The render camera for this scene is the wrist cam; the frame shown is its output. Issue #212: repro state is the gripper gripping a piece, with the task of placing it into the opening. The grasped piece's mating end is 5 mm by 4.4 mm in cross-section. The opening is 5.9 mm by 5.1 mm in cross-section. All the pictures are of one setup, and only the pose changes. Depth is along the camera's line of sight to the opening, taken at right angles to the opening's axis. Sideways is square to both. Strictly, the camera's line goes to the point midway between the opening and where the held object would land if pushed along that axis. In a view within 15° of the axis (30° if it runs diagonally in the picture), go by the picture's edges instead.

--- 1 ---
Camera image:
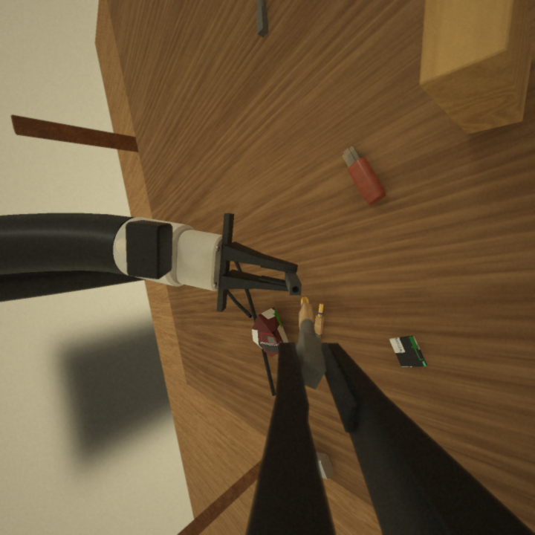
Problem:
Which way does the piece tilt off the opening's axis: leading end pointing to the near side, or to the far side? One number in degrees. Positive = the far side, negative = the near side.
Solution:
+4

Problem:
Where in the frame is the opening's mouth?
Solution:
[295, 289]

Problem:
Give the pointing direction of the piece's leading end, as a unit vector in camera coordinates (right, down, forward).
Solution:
[0.12, -0.23, 0.96]

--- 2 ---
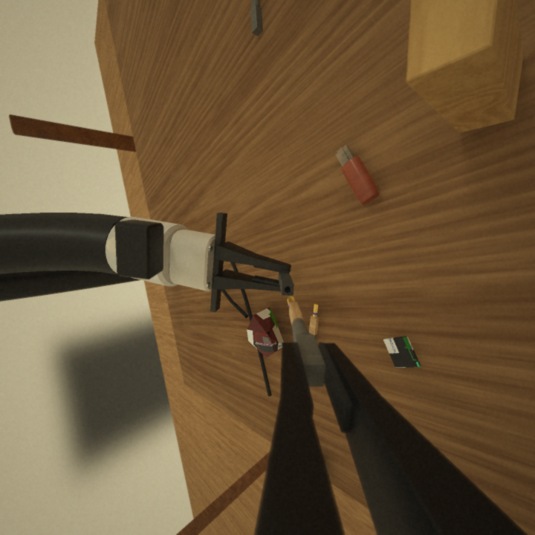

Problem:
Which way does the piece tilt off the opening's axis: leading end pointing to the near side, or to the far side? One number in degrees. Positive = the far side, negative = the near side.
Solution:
0

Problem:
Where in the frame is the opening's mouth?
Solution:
[287, 289]

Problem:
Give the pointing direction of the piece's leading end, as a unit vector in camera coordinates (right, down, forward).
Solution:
[-0.01, -0.24, 0.97]

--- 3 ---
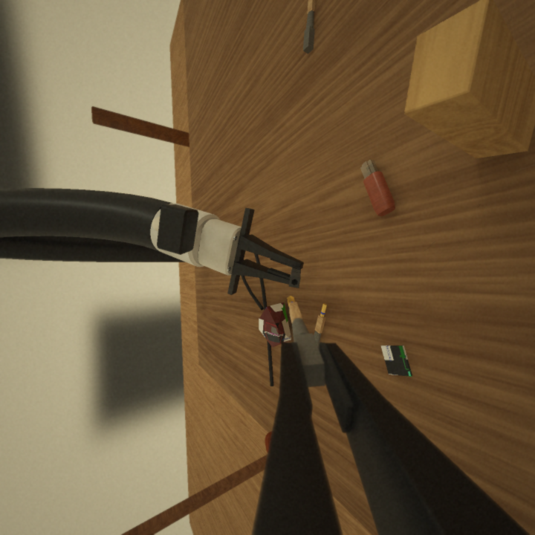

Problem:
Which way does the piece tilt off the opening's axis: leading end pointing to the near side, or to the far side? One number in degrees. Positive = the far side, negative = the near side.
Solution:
0

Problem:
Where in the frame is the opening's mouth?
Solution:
[294, 282]

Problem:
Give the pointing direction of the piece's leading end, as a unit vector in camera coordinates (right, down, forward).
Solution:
[-0.01, -0.24, 0.97]

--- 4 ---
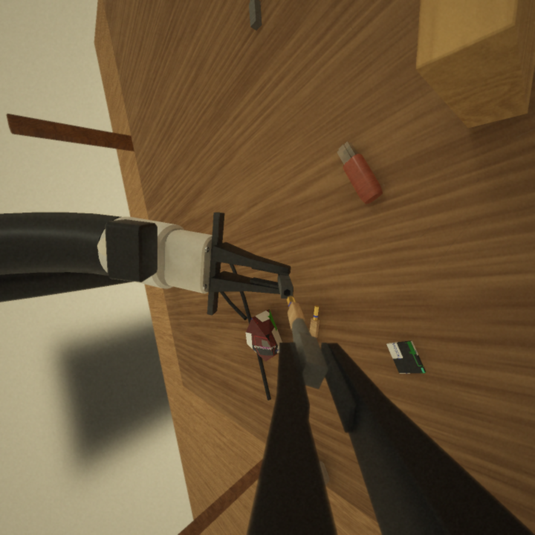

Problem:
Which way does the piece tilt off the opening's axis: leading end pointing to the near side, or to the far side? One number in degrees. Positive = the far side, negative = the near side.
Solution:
0

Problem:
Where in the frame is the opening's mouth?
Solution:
[287, 292]

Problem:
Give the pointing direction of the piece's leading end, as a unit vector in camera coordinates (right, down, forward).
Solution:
[-0.01, -0.24, 0.97]

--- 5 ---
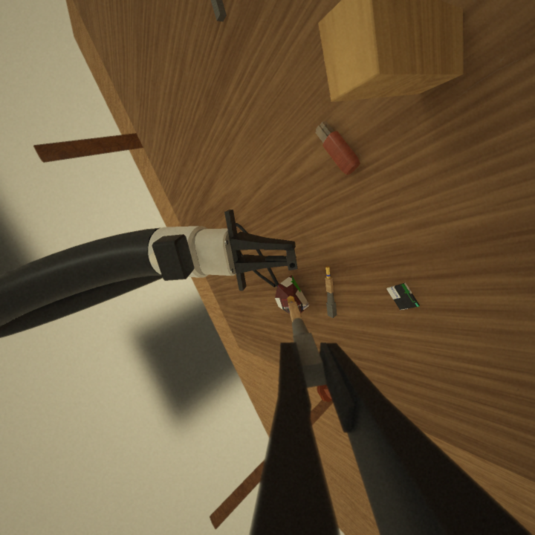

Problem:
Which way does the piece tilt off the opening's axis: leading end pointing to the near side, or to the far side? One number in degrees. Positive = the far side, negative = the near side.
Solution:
+9

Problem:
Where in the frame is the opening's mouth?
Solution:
[292, 265]

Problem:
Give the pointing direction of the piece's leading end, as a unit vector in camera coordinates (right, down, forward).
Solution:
[-0.01, -0.24, 0.97]

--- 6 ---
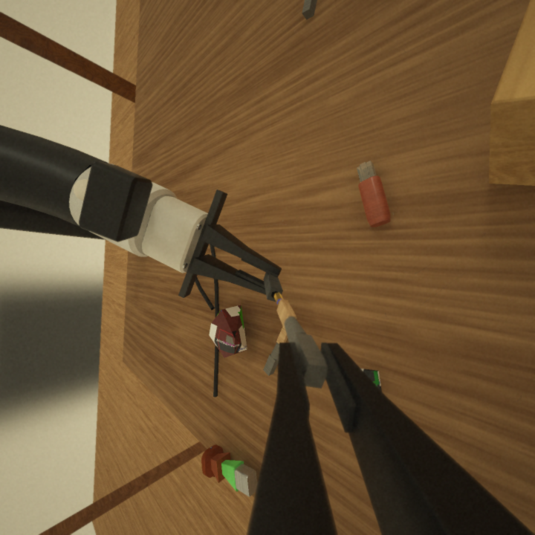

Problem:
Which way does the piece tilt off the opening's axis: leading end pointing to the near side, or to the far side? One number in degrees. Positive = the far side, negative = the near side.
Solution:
-2

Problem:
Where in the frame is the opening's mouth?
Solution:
[274, 295]

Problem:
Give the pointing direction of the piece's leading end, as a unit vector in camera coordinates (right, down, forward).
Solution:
[-0.14, -0.28, 0.95]

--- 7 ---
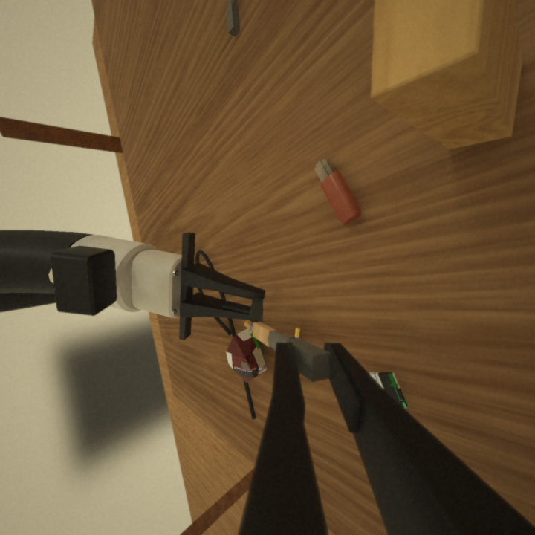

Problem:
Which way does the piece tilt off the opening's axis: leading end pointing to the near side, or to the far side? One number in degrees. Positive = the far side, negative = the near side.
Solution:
+17

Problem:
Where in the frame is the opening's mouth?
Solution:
[256, 324]

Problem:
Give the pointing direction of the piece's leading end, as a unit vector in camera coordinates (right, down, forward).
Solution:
[-0.44, 0.00, 0.90]

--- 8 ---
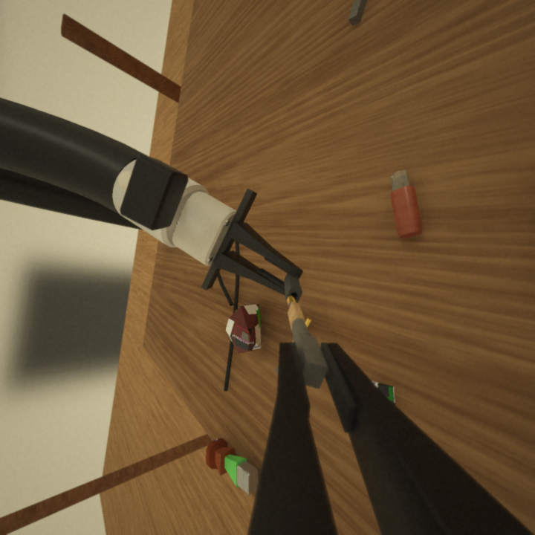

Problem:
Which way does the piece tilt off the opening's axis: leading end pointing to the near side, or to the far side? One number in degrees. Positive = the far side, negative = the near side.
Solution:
0

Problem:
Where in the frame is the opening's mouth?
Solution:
[294, 296]

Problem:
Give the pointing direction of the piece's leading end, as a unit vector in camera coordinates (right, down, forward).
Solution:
[-0.01, -0.24, 0.97]
